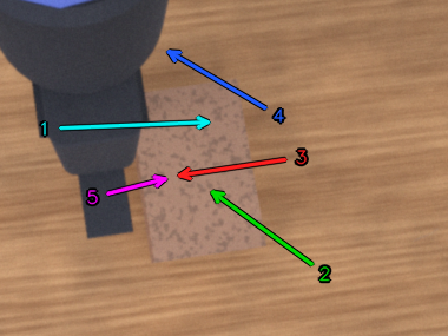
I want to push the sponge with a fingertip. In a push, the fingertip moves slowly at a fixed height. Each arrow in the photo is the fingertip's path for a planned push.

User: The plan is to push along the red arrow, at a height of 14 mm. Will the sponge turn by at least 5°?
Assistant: No.
